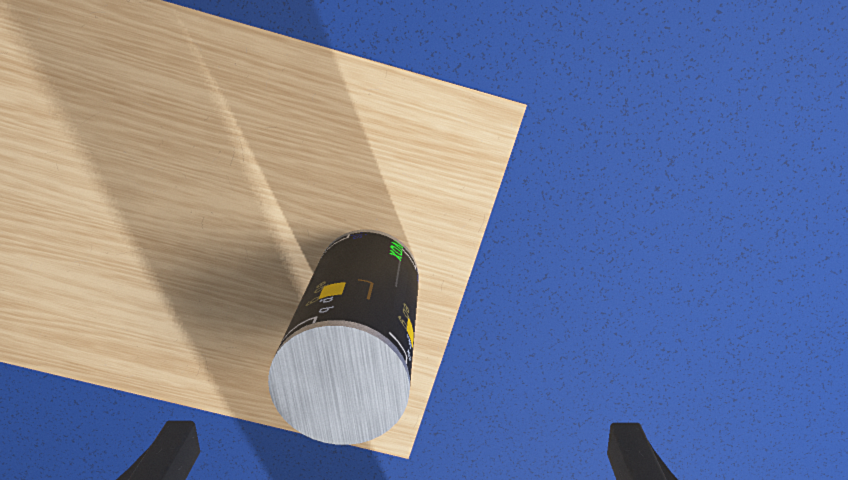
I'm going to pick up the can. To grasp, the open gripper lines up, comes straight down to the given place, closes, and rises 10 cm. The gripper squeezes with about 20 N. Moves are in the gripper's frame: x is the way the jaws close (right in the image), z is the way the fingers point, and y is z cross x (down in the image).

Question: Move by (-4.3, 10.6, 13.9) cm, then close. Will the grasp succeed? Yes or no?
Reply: No

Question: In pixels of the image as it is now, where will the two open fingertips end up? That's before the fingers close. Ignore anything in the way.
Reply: (249, 420) and (432, 421)

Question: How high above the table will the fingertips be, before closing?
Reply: 10.6 cm
